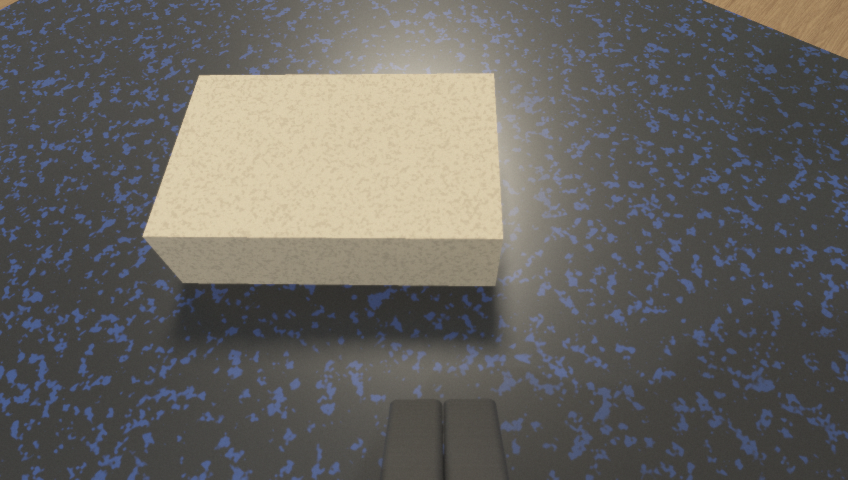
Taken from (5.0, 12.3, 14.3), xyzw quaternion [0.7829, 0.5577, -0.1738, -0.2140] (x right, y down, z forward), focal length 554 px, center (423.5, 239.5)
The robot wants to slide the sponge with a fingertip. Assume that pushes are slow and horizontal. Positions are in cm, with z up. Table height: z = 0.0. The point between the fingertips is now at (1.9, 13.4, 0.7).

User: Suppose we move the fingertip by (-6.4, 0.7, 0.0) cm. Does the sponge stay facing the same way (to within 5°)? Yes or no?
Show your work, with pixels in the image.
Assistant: The push goes from (443, 422) to (393, 209).
In the image, it goes mostly up.
The center of mass is at (341, 176). Projected to the push's height, it's at (344, 189).
The push's line passes right of the center of mass.
Pushing up, right of the center of mass, turns it counterclockwise.
Answer: No
